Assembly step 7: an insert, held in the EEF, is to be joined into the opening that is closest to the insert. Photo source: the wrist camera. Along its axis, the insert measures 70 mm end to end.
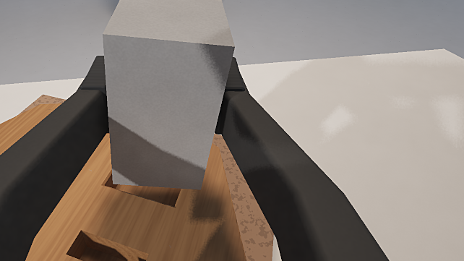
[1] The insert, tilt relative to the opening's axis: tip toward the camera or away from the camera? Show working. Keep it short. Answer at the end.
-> If it were straight, the insert would be seen about 42° from end-on
It's seen about 40° from end-on
Its tail end leans 42 - 40 = 2° toward the camera, so its tip points away from the camera
Answer: Away
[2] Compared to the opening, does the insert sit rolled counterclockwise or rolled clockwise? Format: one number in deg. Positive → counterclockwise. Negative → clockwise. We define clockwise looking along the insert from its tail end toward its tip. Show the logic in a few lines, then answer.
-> Across its tip, its midline runs from (120, 149) to (199, 155)
Matched to the opening, that would run from (124, 140) to (197, 164)
So it's rolled about 18° counterclockwise
Answer: 18
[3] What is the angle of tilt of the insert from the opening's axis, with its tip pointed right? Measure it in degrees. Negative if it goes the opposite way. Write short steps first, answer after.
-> Tip at (160, 152)
50 mm back along its center line: (167, 65)
If it were straight, that would be at (155, 62)
The difference has a component of 11.8 px right
At about 2.64 px/mm, that's 11.8 / 2.64 = 4.5 mm
Its tail end leans asin(4.5 / 50) = 5° that way, so its tip points left
Answer: -5
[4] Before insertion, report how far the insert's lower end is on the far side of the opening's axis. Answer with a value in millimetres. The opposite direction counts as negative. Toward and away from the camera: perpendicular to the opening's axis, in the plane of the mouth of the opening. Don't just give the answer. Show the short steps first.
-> Tip at (160, 152), opening at (152, 165)
Gap along the axis ≈ 20.0 mm
Pushed straight in, it lands at (161, 179)
Its miss has a component of 14.5 px toward the camera
Scale that way ≈ 1.52 px/mm
Offset = 14.5 / 1.52 = 9.5 mm
Answer: -9.5
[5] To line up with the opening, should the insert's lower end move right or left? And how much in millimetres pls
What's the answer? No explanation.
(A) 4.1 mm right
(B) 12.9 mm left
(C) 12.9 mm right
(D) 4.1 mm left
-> D
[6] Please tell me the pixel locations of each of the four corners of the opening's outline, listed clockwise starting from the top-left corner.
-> (136, 133), (196, 148), (174, 205), (103, 184)
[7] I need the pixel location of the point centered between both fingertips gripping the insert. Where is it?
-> (166, 78)
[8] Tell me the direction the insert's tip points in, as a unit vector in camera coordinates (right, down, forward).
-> [-0.10, 0.80, 0.59]
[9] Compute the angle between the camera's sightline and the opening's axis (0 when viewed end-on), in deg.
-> 40°
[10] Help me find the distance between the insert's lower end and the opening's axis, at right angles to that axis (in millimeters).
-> 10.4 mm
